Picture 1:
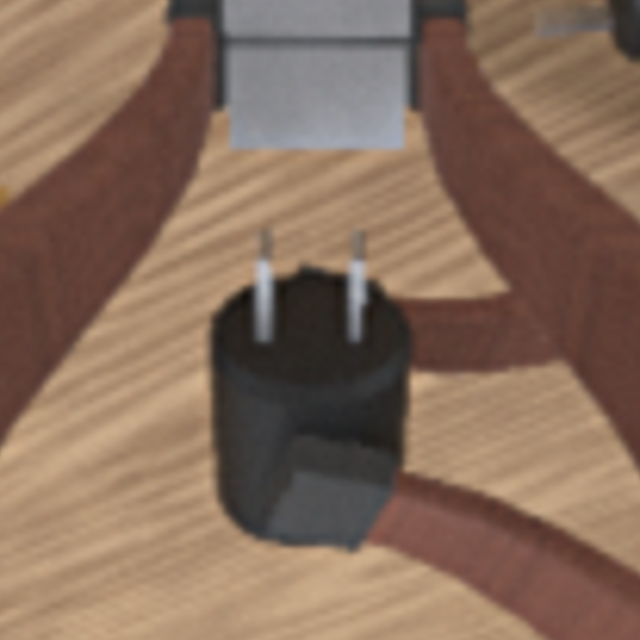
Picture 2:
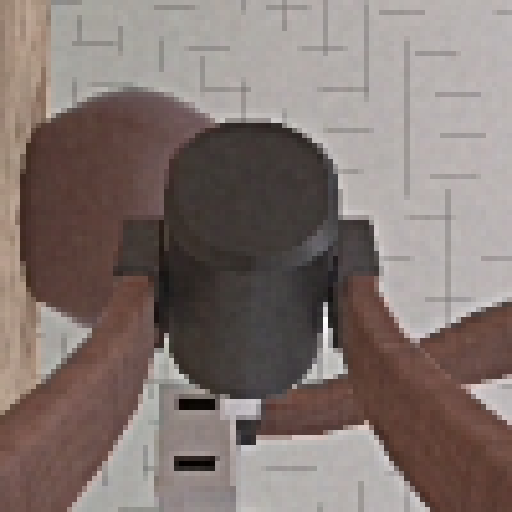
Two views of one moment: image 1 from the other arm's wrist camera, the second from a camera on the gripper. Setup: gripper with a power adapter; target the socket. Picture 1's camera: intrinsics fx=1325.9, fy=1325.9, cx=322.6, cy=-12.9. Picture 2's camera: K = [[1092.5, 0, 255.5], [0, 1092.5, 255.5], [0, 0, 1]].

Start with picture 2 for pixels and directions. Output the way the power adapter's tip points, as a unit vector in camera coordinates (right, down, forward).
[-0.05, 0.64, 0.77]

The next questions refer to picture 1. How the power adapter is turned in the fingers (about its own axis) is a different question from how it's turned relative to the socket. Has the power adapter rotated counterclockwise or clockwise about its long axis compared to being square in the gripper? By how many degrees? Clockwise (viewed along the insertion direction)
0°

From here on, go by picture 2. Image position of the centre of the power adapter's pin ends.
(239, 382)

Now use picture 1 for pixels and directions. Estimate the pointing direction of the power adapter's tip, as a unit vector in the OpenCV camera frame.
[0.01, -0.85, -0.53]

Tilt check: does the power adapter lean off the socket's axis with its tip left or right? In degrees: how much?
0°

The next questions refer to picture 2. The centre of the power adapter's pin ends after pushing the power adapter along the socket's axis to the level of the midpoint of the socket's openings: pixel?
(240, 429)

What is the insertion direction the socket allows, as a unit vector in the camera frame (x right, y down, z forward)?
[0.00, 0.64, 0.77]

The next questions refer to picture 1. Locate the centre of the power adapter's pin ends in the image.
(310, 243)

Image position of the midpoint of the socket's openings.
(316, 114)

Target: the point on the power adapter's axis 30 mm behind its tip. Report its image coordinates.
(309, 394)

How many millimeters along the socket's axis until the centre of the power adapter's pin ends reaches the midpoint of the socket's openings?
16 mm

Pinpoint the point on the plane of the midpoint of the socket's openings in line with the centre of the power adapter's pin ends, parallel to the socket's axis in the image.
(310, 155)

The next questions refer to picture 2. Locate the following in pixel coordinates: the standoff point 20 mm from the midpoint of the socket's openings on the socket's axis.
(191, 372)

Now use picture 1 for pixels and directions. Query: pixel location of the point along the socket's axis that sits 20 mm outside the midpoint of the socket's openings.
(315, 222)

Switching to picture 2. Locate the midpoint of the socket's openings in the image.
(196, 432)

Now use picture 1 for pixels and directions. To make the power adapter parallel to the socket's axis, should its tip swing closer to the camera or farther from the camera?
closer

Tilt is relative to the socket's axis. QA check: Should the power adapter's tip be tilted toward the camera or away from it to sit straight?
The tip should be tilted 3° toward the camera.

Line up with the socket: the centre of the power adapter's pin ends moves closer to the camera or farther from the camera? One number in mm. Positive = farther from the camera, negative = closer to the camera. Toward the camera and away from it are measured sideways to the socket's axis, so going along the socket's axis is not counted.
8

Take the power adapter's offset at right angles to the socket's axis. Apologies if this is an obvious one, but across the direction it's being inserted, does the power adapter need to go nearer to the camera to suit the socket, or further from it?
further
